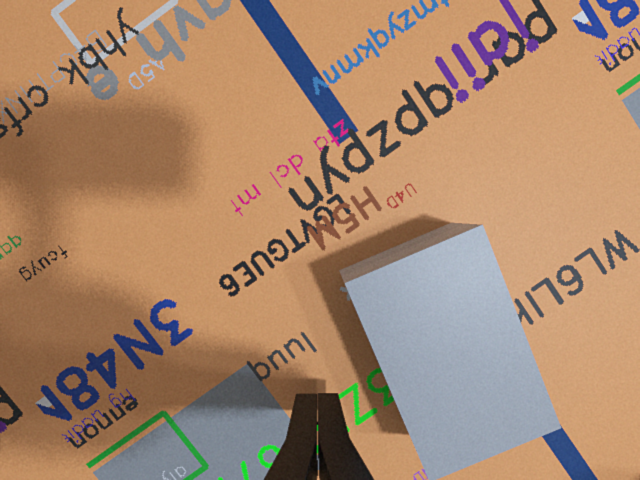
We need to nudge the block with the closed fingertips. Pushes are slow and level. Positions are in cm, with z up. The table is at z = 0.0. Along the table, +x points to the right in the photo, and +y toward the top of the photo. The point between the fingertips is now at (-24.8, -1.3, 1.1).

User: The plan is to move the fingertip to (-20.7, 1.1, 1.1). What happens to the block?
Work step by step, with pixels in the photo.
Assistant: The push goes from (317, 409) to (408, 357).
In the photo, it goes mostly right.
The center of mass is at (441, 342). Projected to the push's height, it's at (438, 339).
The push's line passes through the center of mass.
Pushing right, through the center of mass, slides it with almost no turn.
Answer: It slides along with almost no turn.
